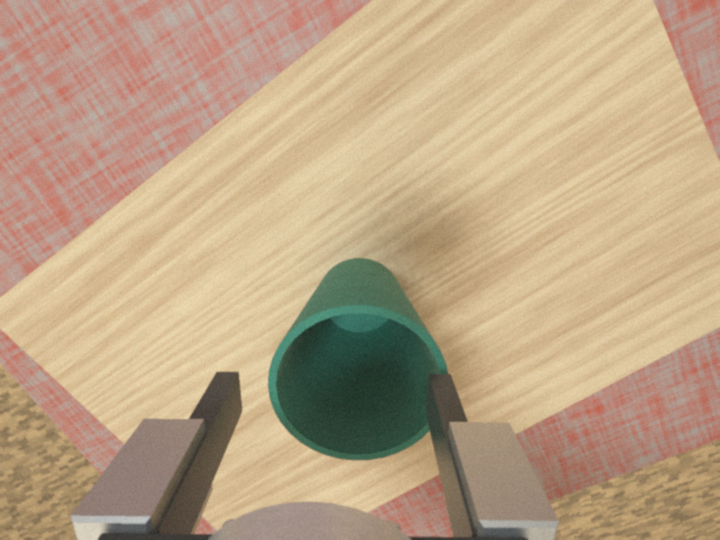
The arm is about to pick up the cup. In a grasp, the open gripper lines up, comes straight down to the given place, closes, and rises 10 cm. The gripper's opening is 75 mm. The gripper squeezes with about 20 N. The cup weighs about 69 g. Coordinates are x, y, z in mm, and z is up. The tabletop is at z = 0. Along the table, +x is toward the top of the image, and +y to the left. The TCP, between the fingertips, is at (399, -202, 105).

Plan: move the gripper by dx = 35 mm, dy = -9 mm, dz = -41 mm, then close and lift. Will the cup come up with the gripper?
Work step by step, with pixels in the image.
Open fingertips: (277, 274) and (436, 275)
Their height above the table: 65 mm
Way in: clear.
The fingers overlap it by 35 mm from their tips.
They meet a corner or a slope.
That's too steep for friction to hold.
Answer: No
